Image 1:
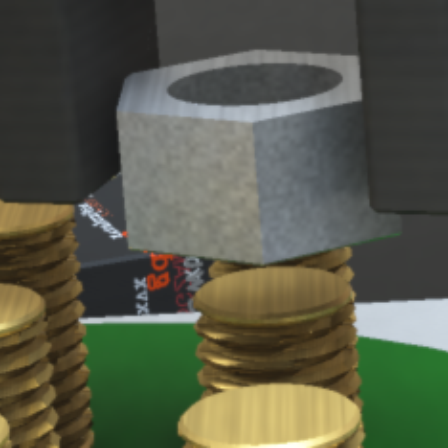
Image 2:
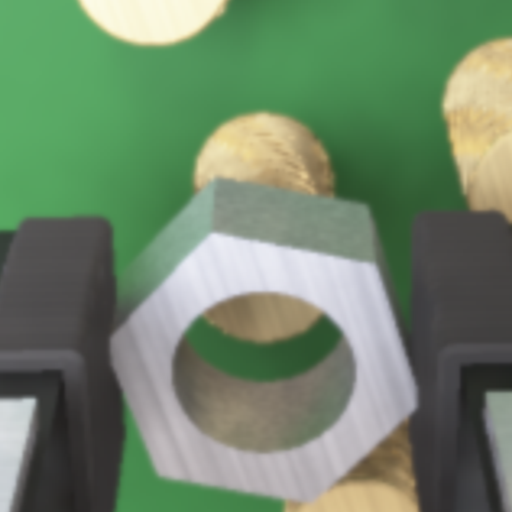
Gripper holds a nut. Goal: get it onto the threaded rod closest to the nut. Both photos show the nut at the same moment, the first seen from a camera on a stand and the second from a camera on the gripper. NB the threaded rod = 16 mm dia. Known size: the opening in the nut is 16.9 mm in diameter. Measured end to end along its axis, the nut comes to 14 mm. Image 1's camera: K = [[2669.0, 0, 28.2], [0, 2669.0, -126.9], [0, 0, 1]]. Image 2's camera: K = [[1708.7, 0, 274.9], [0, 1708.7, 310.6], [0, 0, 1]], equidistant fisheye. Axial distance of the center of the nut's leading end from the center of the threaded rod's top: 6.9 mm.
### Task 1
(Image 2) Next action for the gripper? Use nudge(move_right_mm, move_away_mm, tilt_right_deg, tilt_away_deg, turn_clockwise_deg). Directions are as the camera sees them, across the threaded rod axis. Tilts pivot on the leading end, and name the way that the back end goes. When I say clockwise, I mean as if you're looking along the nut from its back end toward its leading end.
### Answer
nudge(-0.2, 0.0, 0, 0, 0)

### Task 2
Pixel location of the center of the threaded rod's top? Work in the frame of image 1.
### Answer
(272, 289)

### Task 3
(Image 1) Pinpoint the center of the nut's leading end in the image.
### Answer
(265, 220)

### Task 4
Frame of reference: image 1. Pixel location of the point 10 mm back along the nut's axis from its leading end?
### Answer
(257, 120)

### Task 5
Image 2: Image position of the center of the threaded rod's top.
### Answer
(262, 276)

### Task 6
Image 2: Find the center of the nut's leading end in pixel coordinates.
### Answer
(264, 307)

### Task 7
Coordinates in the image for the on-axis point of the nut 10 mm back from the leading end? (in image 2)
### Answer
(263, 355)

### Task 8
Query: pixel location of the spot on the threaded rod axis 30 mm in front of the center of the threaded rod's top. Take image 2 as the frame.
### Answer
(261, 427)

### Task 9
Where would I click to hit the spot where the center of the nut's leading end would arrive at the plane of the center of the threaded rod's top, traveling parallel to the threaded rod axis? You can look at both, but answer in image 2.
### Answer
(264, 276)

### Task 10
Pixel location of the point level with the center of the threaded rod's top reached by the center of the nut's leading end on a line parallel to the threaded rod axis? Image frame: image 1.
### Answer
(270, 289)
